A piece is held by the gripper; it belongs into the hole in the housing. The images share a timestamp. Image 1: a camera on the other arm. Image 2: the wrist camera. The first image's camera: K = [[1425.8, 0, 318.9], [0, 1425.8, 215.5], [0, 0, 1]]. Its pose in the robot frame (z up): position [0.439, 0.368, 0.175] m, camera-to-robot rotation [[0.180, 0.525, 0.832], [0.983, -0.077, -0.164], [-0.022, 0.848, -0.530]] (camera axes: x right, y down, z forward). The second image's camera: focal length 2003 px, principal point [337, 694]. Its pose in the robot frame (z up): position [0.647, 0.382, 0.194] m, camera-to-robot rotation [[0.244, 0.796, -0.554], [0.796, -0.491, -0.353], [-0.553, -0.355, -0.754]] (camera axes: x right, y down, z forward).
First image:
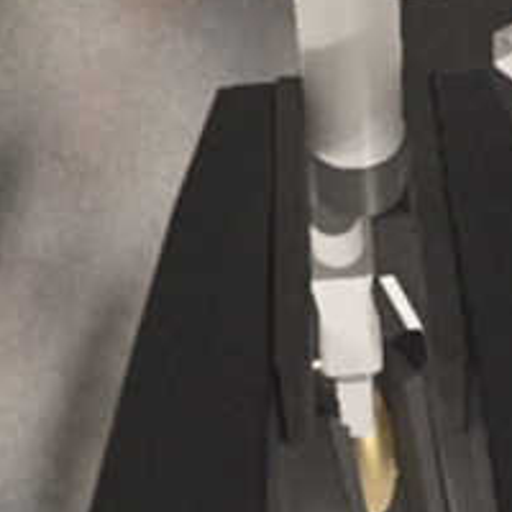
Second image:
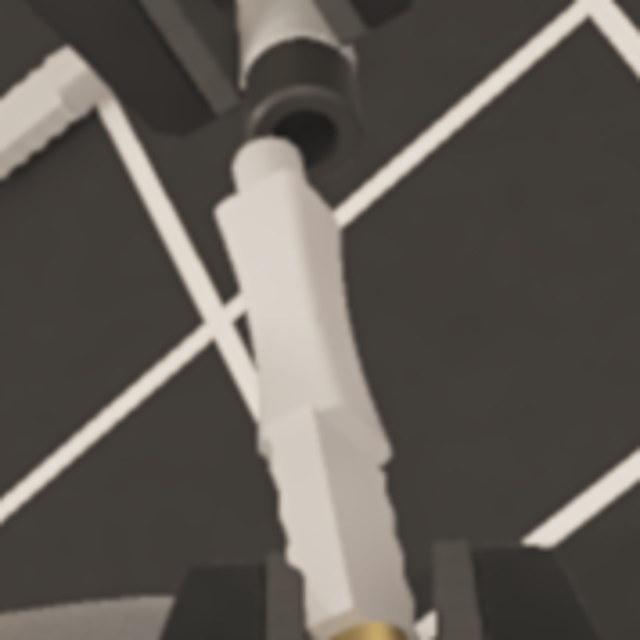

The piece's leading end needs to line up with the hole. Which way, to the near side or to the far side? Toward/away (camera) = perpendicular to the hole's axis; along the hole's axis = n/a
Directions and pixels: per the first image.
Far side
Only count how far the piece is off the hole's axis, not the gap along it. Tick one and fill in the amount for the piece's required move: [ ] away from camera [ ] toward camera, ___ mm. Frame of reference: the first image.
Away from camera, 1.2 mm
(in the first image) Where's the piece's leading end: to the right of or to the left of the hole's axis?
Left
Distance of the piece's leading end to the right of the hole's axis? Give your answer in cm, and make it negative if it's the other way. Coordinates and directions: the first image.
-0.24
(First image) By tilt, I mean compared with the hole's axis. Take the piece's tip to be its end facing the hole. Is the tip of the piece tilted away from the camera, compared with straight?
No
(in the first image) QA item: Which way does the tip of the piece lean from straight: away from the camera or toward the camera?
The tip leans 9.4° toward the camera.
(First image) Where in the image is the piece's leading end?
[334, 215]
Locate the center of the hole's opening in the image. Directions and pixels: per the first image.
[359, 186]
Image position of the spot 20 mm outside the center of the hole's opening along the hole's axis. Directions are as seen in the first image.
[368, 324]
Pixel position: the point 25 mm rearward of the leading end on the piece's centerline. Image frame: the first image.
[350, 344]
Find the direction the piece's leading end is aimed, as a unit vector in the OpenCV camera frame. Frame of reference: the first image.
[-0.08, -0.53, -0.85]
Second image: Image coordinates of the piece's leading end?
[266, 162]
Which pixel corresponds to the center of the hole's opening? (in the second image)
[304, 139]
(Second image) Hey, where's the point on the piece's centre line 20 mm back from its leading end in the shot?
[313, 390]
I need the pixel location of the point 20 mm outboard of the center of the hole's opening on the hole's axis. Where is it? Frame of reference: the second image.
[322, 334]
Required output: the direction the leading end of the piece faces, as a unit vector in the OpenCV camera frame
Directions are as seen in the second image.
[-0.16, -0.84, 0.51]
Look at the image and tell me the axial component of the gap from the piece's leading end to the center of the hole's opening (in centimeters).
0.22 cm
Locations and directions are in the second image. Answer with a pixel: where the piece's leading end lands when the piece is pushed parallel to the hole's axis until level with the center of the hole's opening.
[265, 142]
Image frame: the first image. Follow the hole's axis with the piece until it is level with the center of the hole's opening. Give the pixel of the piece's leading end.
[332, 198]
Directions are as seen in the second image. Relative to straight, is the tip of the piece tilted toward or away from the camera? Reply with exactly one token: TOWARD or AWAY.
TOWARD
